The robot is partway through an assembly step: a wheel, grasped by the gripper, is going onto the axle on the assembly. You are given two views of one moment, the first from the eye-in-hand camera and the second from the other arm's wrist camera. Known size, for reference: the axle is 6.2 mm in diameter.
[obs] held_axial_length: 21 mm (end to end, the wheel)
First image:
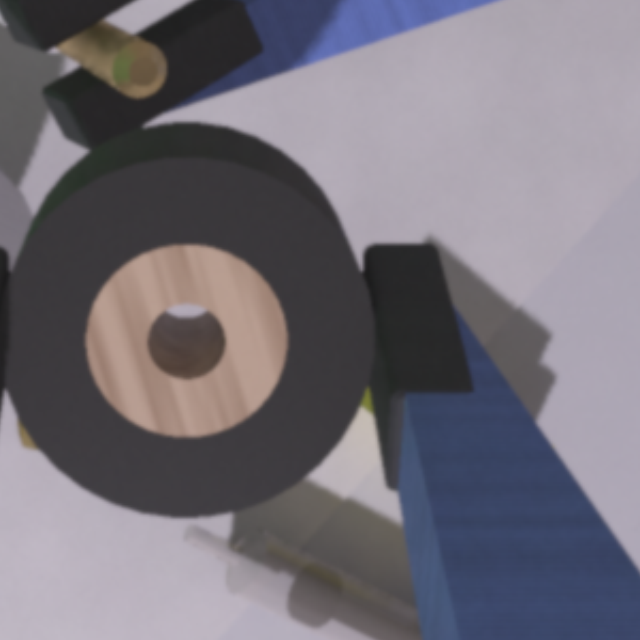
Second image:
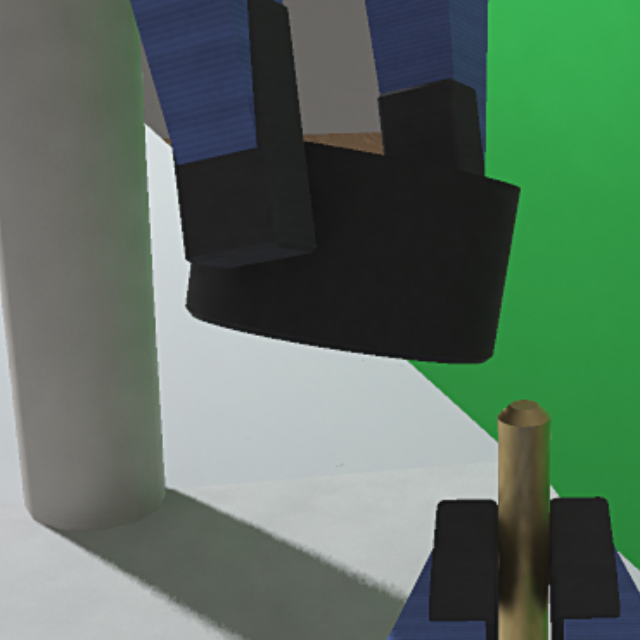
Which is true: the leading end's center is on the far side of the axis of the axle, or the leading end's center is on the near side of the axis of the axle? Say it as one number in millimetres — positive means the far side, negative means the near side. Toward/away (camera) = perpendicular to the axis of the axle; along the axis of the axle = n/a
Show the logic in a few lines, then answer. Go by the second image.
The second image: leading end at (341, 337), axle at (524, 405)
The first image: leading end at (186, 284), axle at (143, 71)
Let g be the gap along the axis, d the offset away from the second image's camera, and s the offset to the right in the second image
s ≈ -21.0 mm
In the second image it looks 7.9 mm out along the axis: 0.93 g + 0.37 d + 0.03 s = 7.9
In the first image it looks 17.5 mm across the axis (down is positive): 0.88 d - 0.48 s = 17.5
Solving: g = 5.8 mm, d = 8.4 mm
Final answer: 8.4

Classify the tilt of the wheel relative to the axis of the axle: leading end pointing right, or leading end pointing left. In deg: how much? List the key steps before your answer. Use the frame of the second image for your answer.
Leading end at (341, 337)
20 mm back along its center line: (366, 167)
If it were straight, that would be at (331, 167)
The difference has a component of 32.5 px right
At about 8.86 px/mm, that's 32.5 / 8.86 = 3.7 mm
Its rear end leans asin(3.7 / 20) = 11° that way, so its leading end points left
Final answer: Left, 11 degrees

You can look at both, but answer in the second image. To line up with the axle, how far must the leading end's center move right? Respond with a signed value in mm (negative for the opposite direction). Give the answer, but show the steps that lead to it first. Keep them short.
Leading end at (341, 337), axle at (524, 405)
Gap along the axis ≈ 5.8 mm
Pushed straight on, it lands at (344, 383)
Its miss has a component of 179.3 px left
Scale that way ≈ 8.53 px/mm
Offset = 179.3 / 8.53 = 21.0 mm
Final answer: 21.0

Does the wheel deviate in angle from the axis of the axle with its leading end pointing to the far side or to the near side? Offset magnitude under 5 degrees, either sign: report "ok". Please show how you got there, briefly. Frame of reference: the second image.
If it were straight, the wheel would be seen about 71° from end-on
It's seen about 85° from end-on
Its rear end leans 85 - 71 = 14° to the far side, so its leading end points to the near side
Final answer: Near side

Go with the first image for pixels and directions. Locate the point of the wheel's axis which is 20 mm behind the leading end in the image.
(186, 339)

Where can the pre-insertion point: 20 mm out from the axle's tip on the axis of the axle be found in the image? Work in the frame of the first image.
(202, 106)

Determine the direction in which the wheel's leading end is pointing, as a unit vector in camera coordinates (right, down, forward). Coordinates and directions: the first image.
[-0.01, -0.20, 0.98]

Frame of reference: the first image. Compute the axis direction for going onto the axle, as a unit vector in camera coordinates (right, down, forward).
[-0.31, -0.22, 0.92]

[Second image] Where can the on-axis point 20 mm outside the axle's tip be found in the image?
(524, 235)

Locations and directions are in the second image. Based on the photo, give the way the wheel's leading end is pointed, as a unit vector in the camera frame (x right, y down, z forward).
[-0.17, 0.98, 0.14]

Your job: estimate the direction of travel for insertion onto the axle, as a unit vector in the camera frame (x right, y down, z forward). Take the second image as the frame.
[-0.01, 0.91, 0.40]

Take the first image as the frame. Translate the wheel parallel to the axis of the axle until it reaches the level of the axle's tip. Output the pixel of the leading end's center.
(170, 269)

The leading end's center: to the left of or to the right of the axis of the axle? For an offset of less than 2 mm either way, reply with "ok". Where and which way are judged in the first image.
Right

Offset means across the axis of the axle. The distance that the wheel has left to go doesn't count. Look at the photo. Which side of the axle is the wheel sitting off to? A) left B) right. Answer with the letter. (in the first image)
B

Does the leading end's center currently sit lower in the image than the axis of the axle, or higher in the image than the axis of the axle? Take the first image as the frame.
Lower
